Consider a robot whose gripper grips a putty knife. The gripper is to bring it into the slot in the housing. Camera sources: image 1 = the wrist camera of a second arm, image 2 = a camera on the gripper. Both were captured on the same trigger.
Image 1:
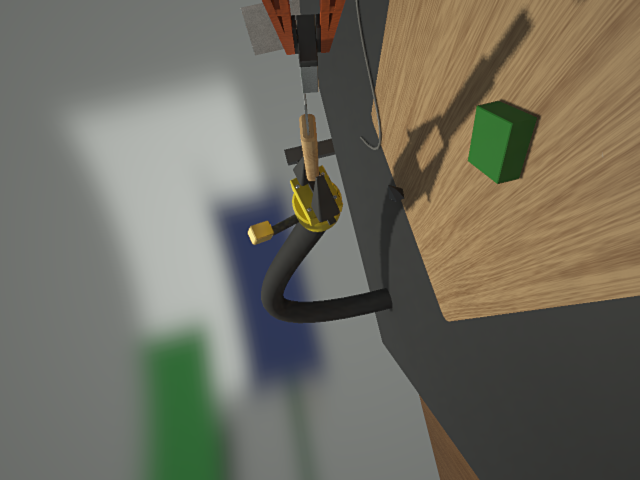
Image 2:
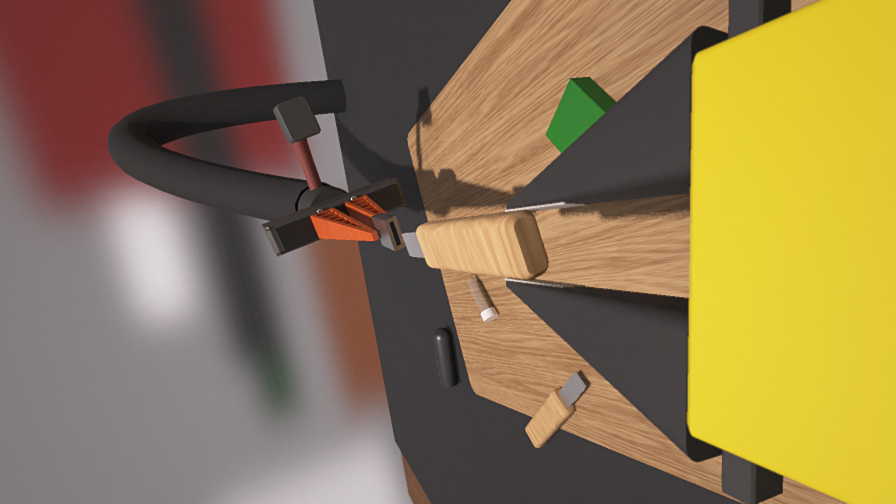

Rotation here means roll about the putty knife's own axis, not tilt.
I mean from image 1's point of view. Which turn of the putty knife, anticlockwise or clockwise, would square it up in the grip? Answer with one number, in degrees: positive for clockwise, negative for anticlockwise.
-22
